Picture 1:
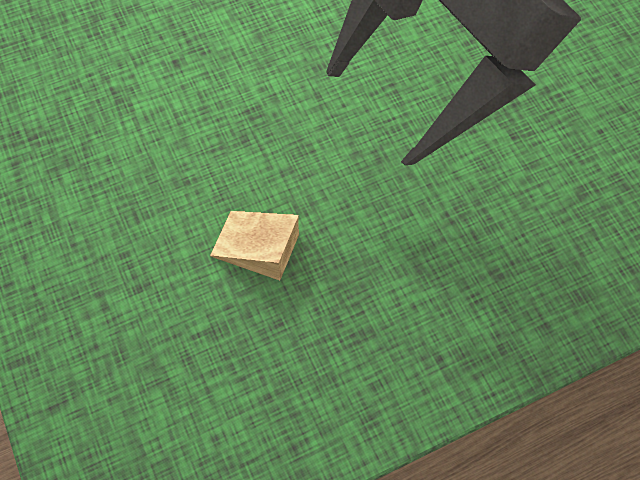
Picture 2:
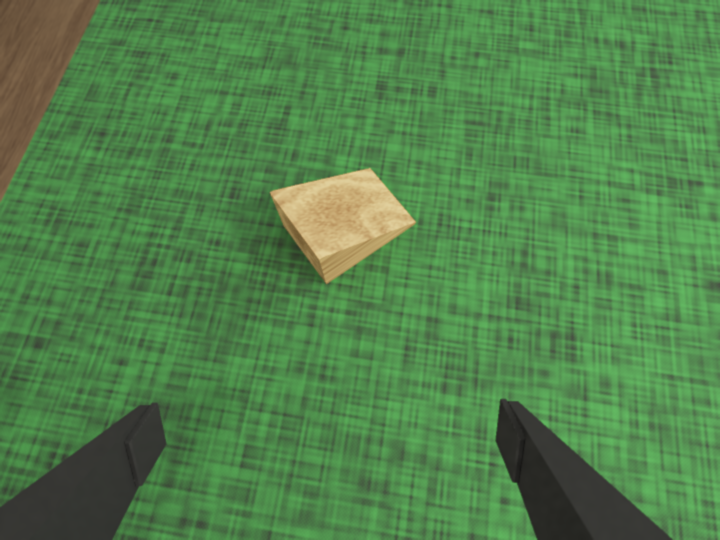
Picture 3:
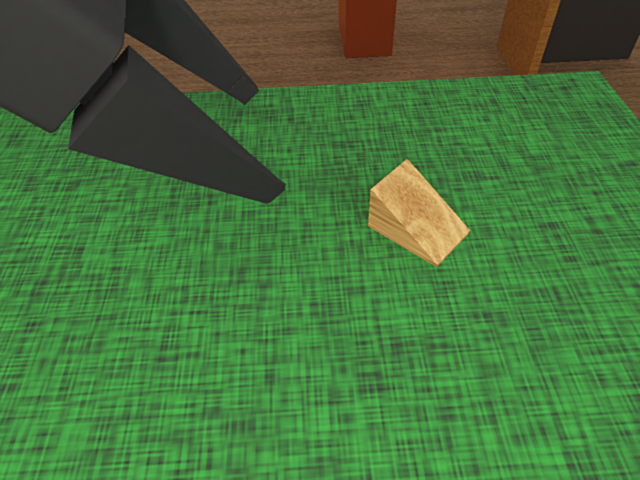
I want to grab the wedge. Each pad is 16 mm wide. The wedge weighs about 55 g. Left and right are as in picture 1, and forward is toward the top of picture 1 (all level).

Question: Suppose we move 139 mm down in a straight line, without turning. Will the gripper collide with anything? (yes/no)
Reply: yes
